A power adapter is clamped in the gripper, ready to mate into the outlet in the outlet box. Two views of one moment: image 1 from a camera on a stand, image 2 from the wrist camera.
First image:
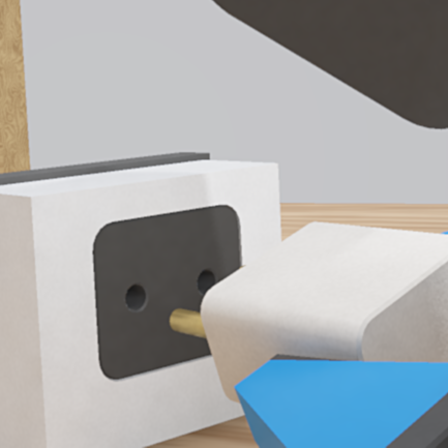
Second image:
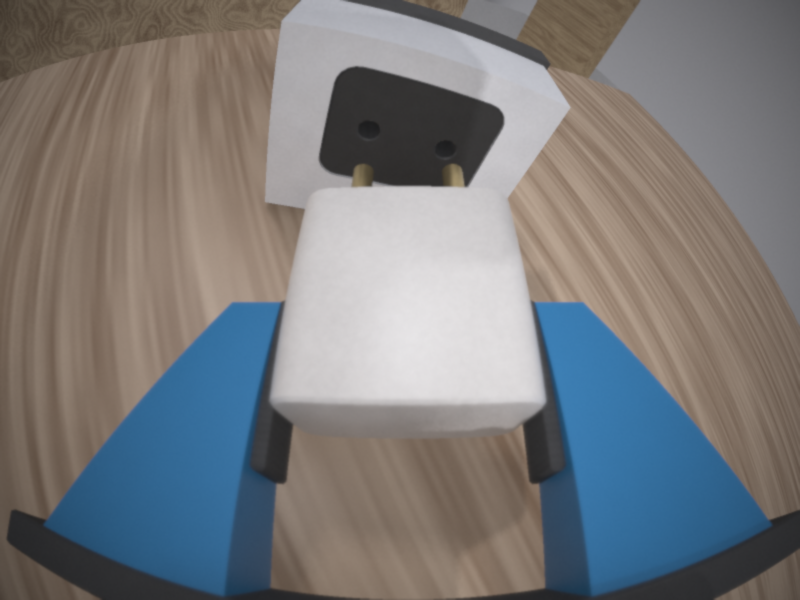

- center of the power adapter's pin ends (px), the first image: (211, 296)
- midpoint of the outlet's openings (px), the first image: (173, 289)
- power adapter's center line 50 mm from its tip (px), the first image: (422, 336)
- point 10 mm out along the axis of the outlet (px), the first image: (206, 296)
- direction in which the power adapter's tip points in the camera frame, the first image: [-0.61, -0.03, 0.80]
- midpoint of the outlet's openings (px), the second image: (407, 140)
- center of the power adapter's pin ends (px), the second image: (407, 169)
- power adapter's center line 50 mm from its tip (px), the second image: (407, 404)
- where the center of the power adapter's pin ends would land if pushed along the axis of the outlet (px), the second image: (407, 140)
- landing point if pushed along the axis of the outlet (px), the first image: (173, 289)
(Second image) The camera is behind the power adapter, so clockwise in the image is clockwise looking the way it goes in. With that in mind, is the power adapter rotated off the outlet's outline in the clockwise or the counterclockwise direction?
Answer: It's rotated off in the counterclockwise direction.
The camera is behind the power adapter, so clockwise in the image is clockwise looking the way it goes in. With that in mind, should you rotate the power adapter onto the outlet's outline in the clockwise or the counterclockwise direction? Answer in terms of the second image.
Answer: Rotate it in the clockwise direction.
